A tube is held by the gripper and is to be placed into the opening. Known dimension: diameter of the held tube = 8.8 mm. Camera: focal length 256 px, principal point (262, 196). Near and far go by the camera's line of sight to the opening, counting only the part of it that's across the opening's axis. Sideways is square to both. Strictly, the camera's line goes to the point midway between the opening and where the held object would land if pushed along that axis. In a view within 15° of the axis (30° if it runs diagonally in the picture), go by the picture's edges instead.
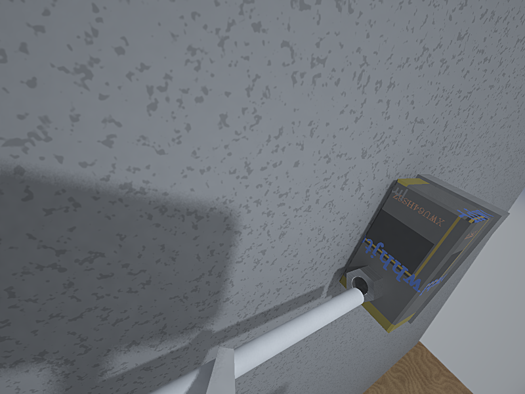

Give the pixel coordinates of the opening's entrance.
(359, 285)

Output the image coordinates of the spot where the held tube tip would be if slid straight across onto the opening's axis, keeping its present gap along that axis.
(350, 289)

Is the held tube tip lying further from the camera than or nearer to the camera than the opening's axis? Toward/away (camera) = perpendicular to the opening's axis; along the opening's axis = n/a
nearer

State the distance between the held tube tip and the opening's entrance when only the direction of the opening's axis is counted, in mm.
8.1

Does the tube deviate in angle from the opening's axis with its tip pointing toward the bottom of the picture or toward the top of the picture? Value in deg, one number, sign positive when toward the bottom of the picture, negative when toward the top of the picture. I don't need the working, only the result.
-3

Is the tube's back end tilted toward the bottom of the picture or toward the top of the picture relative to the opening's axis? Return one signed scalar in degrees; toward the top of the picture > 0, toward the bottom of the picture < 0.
-3

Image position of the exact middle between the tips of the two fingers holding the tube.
(223, 362)

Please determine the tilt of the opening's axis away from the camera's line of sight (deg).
40

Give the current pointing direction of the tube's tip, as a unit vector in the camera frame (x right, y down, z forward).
[0.81, -0.11, 0.58]

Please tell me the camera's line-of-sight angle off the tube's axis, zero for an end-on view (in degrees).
43

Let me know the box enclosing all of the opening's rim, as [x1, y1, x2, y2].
[351, 276, 367, 295]

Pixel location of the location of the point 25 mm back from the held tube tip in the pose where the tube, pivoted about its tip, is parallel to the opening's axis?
(324, 310)

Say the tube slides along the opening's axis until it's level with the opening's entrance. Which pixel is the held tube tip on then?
(365, 292)

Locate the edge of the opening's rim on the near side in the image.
(366, 283)

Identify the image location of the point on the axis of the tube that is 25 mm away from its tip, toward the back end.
(325, 313)

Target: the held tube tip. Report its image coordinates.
(356, 295)

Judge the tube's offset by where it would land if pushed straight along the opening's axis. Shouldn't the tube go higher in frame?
Yes

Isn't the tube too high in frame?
No
